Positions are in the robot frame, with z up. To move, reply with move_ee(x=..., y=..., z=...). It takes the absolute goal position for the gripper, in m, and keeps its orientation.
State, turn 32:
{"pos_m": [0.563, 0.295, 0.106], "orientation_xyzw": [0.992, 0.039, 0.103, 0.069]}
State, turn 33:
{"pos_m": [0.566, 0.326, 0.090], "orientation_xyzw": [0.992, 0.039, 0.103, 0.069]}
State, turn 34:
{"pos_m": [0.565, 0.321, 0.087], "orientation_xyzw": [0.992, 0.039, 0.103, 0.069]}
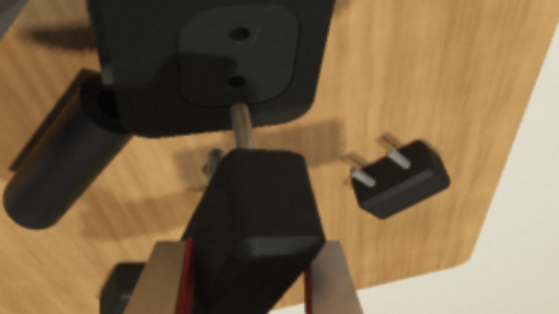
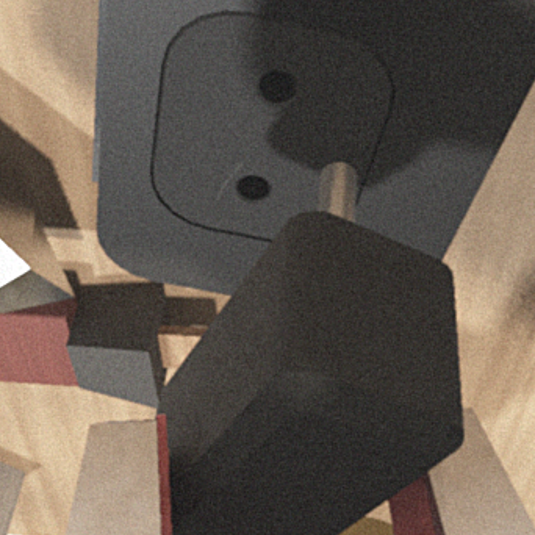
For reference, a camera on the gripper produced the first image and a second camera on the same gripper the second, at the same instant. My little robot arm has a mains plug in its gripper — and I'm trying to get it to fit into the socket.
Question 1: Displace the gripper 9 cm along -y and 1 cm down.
move_ee(x=0.565, y=0.231, z=0.077)
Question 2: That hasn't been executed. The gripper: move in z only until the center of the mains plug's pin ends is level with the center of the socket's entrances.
move_ee(x=0.565, y=0.321, z=0.068)
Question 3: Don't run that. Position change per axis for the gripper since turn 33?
[-0.001, -0.005, -0.003]
